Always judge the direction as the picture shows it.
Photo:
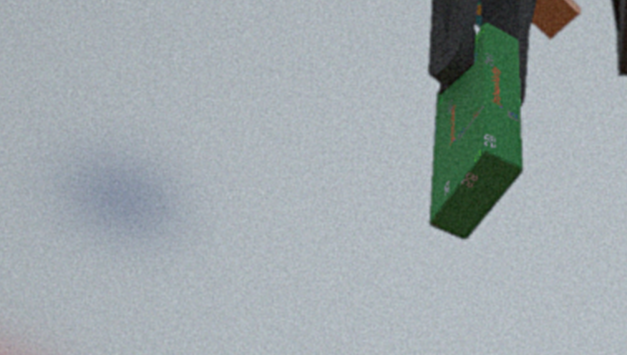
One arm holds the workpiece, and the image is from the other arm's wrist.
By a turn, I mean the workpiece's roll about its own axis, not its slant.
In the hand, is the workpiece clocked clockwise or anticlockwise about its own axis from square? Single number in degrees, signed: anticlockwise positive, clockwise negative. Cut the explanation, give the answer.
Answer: +12
